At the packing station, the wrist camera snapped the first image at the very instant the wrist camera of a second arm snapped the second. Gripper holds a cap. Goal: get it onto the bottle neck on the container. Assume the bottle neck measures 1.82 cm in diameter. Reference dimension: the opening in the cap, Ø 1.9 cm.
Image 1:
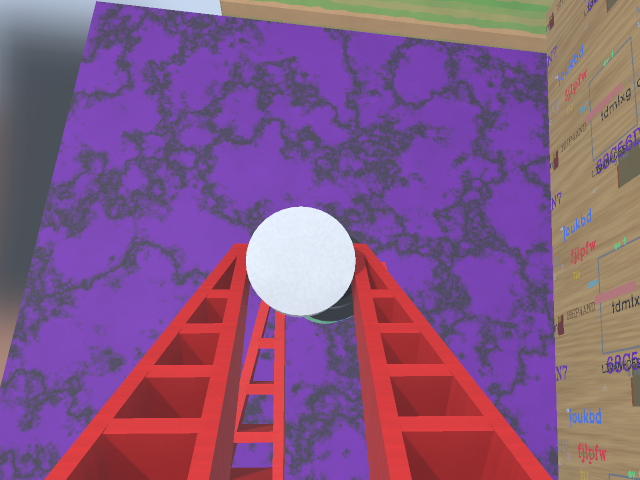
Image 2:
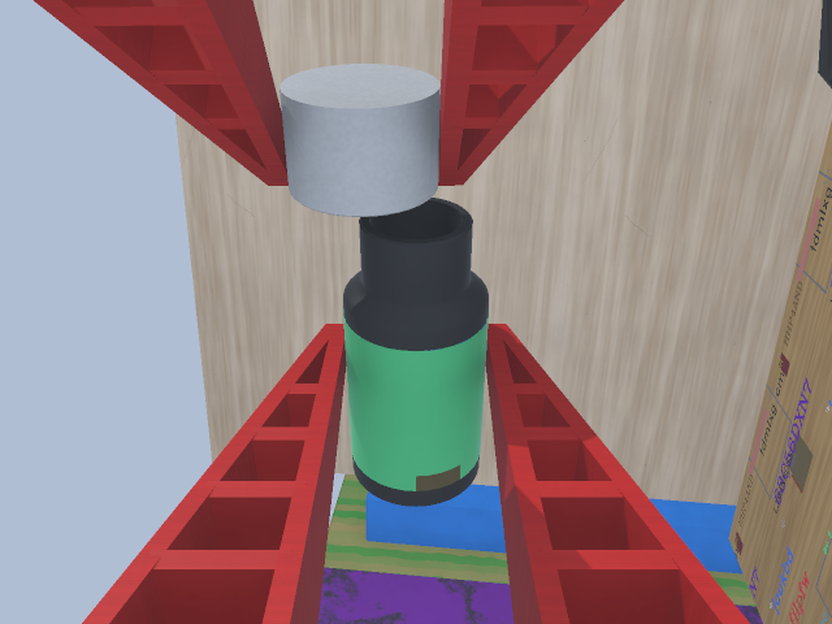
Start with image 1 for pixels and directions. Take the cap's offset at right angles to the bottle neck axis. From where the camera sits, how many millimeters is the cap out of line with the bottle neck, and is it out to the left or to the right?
8 mm, to the left
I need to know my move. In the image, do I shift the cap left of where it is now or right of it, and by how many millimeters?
Right of it, 8 mm
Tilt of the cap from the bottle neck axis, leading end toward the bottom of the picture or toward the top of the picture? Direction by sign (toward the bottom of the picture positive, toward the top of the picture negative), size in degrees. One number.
0
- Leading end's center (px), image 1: (300, 268)
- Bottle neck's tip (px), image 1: (333, 269)
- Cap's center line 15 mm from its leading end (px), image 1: (300, 260)
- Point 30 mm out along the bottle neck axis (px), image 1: (341, 253)
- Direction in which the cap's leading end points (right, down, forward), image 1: [-0.04, 0.16, 0.99]
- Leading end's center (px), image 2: (364, 186)
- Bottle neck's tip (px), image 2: (415, 218)
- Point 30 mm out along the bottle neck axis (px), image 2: (415, 19)
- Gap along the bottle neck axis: 6 mm
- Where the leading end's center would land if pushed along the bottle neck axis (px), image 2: (365, 219)
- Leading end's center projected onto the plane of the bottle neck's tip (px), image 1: (300, 270)
